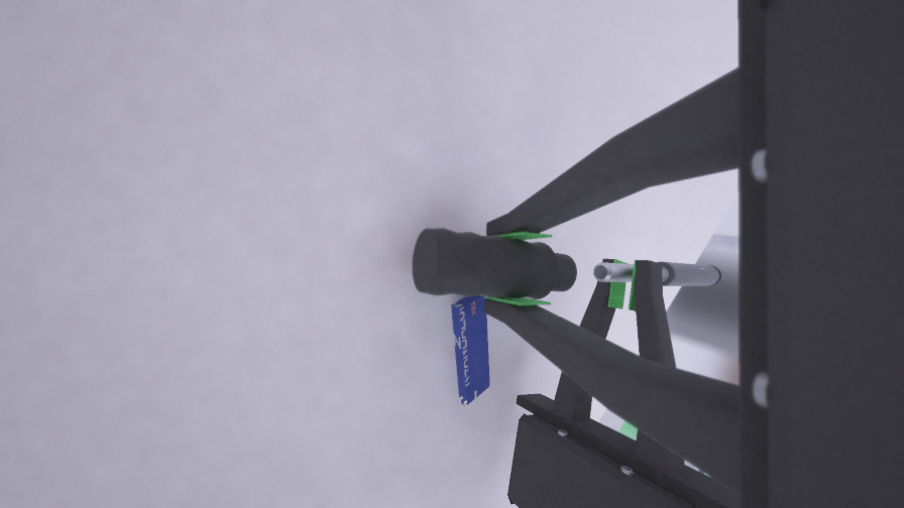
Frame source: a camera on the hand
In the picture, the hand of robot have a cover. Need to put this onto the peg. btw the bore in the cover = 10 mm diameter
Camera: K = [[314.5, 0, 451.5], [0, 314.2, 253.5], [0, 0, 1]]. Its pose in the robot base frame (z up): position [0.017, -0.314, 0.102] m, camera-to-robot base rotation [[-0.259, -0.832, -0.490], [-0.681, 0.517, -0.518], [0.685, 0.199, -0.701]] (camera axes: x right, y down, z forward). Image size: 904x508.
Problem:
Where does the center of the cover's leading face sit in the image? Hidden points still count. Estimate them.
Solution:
[562, 272]
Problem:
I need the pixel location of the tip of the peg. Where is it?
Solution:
[600, 272]
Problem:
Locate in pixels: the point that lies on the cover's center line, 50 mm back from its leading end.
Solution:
[472, 264]
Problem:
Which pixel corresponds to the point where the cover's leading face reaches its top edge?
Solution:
[562, 253]
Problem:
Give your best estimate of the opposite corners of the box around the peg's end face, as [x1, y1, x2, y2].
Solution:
[594, 265, 607, 279]
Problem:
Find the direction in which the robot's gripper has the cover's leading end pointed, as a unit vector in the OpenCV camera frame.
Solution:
[0.88, 0.09, 0.46]
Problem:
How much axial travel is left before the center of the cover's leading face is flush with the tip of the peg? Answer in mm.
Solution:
21 mm
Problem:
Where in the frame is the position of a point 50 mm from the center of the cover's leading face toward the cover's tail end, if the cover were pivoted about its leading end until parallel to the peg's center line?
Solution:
[481, 270]
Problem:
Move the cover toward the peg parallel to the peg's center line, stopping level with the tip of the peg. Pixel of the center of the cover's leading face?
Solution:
[587, 273]
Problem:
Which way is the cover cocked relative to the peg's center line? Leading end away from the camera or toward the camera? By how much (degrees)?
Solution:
Toward, 7°
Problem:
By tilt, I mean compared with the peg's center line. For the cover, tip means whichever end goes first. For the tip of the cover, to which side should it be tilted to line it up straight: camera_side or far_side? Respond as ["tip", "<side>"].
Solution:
["tip", "far_side"]
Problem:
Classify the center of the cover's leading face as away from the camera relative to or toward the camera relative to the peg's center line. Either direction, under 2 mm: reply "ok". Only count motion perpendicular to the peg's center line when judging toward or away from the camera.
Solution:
Away
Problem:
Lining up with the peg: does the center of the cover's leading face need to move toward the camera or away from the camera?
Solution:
Toward
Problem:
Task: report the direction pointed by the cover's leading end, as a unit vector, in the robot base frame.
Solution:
[-0.53, -0.79, 0.30]
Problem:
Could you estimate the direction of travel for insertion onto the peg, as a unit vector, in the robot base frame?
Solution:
[-0.53, -0.83, 0.18]
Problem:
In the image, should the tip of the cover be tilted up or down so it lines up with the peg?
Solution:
up
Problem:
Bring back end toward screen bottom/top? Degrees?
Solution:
Toward screen bottom, 3°
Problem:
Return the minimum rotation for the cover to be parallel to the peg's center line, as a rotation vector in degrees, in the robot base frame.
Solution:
[6, -4, 1]
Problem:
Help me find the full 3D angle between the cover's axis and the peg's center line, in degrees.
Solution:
7°
